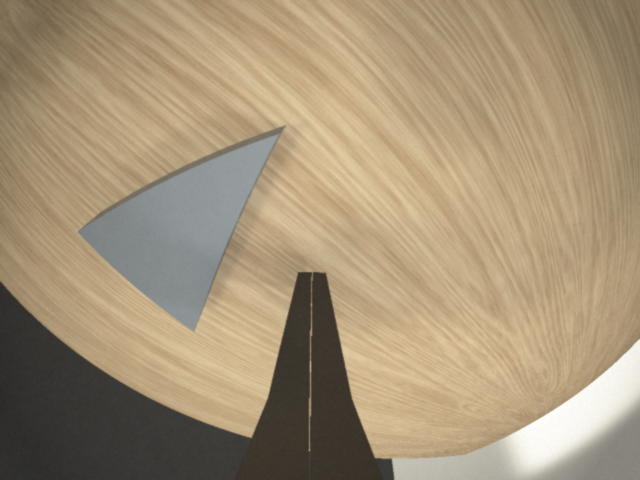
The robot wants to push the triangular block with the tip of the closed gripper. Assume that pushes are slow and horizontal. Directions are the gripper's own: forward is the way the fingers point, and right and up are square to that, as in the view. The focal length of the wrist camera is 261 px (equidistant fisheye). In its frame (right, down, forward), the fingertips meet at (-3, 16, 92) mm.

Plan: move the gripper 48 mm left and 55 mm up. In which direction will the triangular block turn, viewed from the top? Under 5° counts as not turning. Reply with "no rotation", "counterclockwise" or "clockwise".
counterclockwise
